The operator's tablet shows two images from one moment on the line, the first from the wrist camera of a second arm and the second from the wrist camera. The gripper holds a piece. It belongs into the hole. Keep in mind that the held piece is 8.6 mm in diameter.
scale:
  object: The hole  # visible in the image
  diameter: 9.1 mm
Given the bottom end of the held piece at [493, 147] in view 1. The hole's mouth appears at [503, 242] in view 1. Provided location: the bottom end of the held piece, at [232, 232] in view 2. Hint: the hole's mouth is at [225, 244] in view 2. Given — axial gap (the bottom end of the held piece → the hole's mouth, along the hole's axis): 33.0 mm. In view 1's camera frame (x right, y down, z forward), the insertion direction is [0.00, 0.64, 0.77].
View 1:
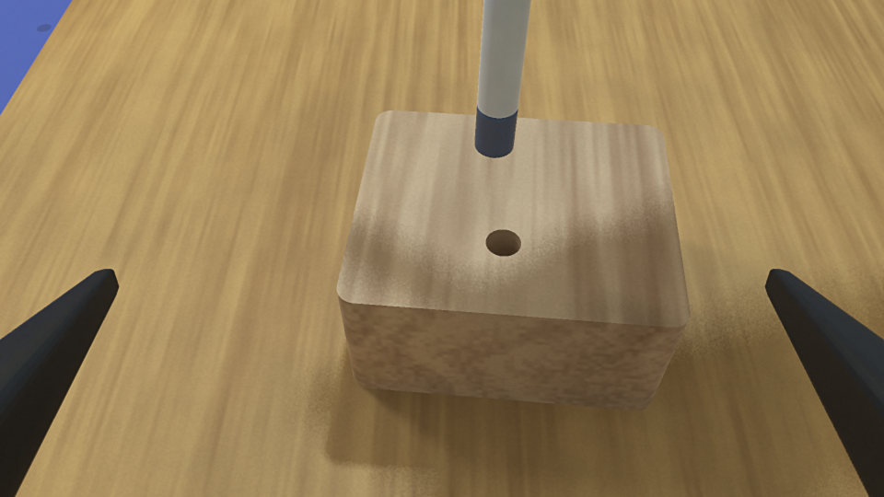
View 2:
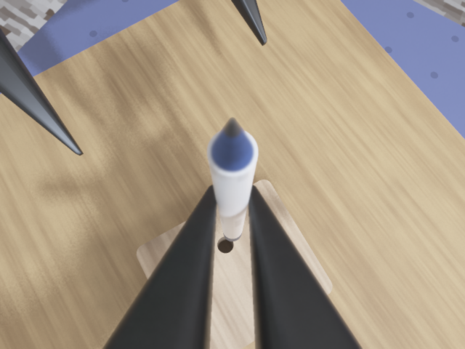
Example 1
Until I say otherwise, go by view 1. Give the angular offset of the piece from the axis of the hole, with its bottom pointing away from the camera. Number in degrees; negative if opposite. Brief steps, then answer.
Bottom at [493, 147]
30 mm back along its center line: [504, 30]
If it were straight, that would be at [501, 28]
The difference has a component of 1.0 px towards the camera
At about 3.06 px/mm, that's 1.0 / 3.06 = 0.3 mm
Its tail end leans asin(0.3 / 30) = 1° that way, so its bottom points away from the camera
Final answer: 1

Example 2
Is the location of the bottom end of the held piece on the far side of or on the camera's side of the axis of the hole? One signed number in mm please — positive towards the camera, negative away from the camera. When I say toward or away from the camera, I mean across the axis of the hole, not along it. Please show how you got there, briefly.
Bottom at [493, 147], hole at [503, 242]
Gap along the axis ≈ 33.0 mm
Pushed straight in, it lands at [487, 244]
Its miss has a component of 2.8 px towards the camera
Scale that way ≈ 2.99 px/mm
Offset = 2.8 / 2.99 = 0.9 mm
Final answer: 0.9

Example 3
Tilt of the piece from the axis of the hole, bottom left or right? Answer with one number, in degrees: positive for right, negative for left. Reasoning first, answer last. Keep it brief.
Bottom at [493, 147]
30 mm back along its center line: [504, 30]
If it were straight, that would be at [501, 28]
The difference has a component of 2.9 px right
At about 5.32 px/mm, that's 2.9 / 5.32 = 0.5 mm
Its tail end leans asin(0.5 / 30) = 1° that way, so its bottom points left
Final answer: -1
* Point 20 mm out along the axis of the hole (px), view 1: [508, 187]
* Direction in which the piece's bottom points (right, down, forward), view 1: [-0.01, 0.63, 0.78]
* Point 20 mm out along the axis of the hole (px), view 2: [225, 241]
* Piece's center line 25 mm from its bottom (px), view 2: [232, 224]
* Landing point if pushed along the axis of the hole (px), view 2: [231, 239]

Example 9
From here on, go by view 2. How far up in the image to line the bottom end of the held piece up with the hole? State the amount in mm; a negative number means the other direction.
-2.8

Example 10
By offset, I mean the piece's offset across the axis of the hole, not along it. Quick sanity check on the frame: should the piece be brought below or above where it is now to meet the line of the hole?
Below

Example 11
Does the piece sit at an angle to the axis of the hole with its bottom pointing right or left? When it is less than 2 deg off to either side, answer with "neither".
neither

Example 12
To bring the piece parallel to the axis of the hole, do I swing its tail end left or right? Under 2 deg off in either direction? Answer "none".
none
